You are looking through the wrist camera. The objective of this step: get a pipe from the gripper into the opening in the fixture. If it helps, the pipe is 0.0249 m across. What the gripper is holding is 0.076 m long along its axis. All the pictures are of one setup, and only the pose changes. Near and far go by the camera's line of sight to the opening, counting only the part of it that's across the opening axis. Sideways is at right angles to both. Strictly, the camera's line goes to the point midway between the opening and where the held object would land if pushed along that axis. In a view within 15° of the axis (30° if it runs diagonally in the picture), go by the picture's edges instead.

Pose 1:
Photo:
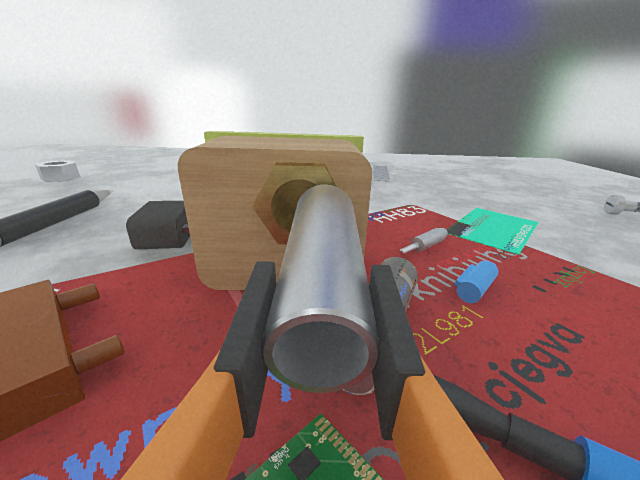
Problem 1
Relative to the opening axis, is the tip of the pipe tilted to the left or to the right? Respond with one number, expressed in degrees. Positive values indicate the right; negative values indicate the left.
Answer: 2.4

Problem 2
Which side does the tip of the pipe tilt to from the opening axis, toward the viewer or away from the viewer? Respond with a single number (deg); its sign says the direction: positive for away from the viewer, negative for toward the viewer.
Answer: -2.8

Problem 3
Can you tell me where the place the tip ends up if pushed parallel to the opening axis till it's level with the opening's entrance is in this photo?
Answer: (324, 210)

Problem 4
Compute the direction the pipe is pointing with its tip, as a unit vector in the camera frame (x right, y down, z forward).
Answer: [0.00, -0.48, 0.88]

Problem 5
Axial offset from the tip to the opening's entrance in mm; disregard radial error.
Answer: 3 mm

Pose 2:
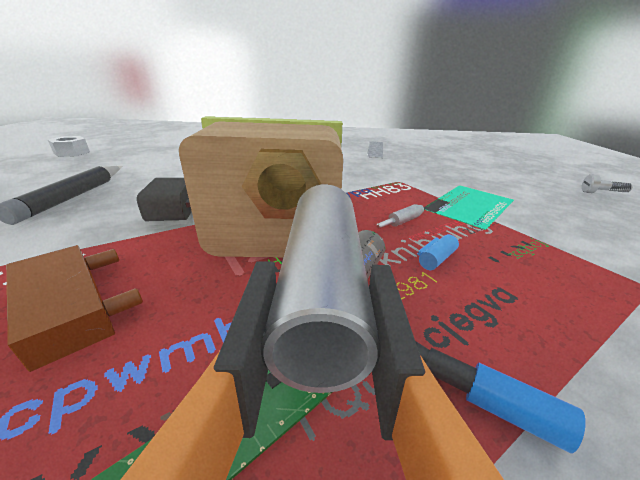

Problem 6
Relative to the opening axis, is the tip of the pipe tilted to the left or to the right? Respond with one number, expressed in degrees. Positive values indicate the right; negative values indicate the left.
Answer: 1.7

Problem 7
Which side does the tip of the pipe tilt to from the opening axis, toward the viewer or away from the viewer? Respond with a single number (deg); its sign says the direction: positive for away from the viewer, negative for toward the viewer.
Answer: 2.3

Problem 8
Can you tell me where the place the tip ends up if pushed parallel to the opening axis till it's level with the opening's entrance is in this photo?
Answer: (324, 187)

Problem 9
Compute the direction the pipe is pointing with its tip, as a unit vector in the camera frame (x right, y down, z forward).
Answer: [0.00, -0.48, 0.88]

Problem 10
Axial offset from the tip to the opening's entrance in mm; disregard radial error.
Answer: 30 mm

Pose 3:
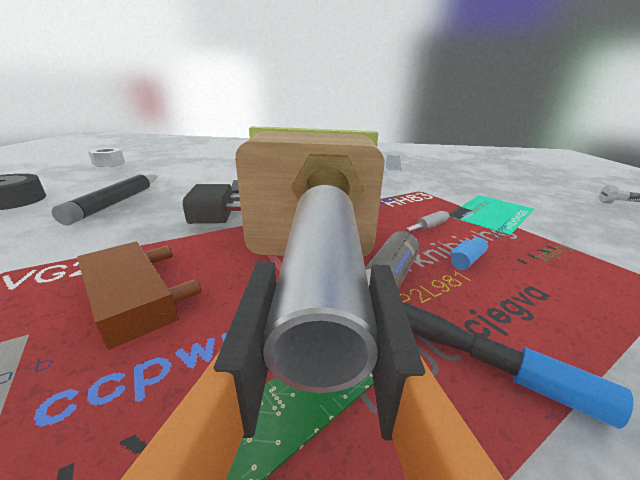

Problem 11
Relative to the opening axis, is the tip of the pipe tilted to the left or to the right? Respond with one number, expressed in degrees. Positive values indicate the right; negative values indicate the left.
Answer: 0.0

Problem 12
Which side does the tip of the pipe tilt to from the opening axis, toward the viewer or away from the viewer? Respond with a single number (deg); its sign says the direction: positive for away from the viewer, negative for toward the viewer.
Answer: -0.2

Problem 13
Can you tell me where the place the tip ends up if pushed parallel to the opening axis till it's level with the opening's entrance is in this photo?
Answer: (325, 184)

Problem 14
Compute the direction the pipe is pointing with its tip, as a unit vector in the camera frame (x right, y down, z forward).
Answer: [0.00, -0.48, 0.88]

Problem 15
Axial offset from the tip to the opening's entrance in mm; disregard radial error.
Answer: 42 mm

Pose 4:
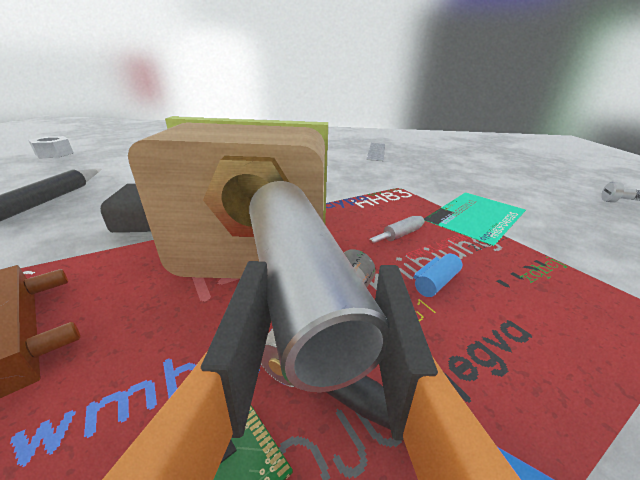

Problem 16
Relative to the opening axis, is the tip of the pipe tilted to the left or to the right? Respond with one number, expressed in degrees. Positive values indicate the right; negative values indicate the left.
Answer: -15.5

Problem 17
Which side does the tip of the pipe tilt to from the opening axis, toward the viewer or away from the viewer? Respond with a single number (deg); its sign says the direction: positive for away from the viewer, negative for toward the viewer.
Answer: 8.8

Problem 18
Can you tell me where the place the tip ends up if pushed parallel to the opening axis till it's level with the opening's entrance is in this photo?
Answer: (281, 203)

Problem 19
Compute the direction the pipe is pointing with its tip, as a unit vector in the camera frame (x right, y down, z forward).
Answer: [-0.31, -0.49, 0.81]

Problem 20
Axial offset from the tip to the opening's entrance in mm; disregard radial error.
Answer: 7 mm
